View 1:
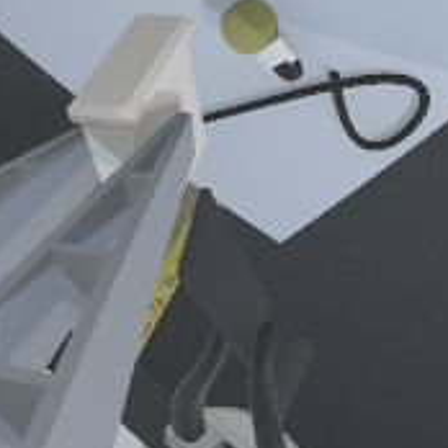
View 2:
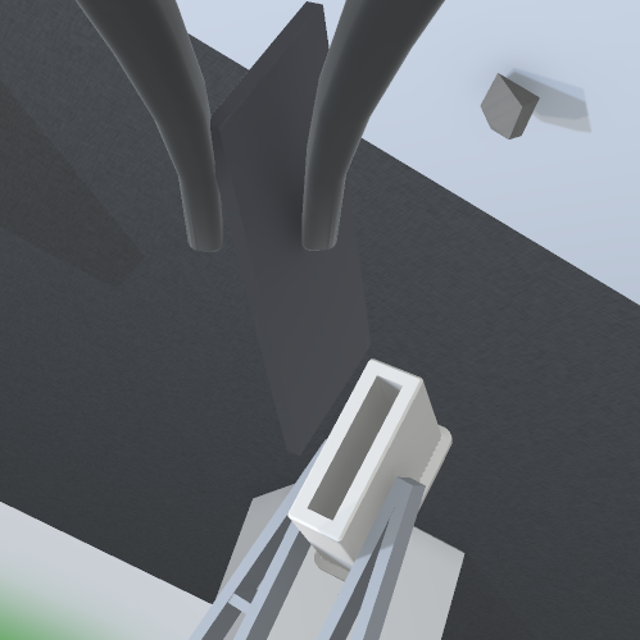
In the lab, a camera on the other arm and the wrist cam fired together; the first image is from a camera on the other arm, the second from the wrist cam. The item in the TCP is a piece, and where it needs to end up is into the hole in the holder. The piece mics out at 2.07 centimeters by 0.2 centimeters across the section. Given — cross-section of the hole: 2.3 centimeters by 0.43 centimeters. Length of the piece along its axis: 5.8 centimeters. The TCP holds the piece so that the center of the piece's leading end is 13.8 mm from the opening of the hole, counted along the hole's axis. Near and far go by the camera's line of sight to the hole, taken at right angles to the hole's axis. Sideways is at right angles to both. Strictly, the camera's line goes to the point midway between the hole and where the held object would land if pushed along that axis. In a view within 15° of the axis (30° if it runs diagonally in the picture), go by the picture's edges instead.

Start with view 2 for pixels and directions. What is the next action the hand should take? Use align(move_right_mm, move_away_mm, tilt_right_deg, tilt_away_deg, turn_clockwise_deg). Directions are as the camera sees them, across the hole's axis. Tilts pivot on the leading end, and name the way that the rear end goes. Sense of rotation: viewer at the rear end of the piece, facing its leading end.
align(-0.2, -2.6, -10, -10, 1)

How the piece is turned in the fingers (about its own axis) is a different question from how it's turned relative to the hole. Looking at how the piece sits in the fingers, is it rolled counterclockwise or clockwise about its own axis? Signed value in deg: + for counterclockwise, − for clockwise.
-30.8
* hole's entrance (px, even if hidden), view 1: [165, 183]
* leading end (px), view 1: [192, 229]
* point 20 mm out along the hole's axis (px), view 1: [187, 255]
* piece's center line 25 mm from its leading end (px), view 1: [225, 283]
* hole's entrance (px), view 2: [355, 446]
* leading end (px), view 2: [330, 396]
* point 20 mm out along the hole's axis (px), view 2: [328, 396]
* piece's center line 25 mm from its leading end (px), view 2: [307, 278]
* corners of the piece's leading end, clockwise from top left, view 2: [358, 341], [371, 345], [300, 456], [287, 451]
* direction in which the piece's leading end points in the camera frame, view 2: [0.21, 0.63, 0.75]
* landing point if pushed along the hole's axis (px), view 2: [348, 431]
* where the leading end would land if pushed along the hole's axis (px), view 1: [178, 178]
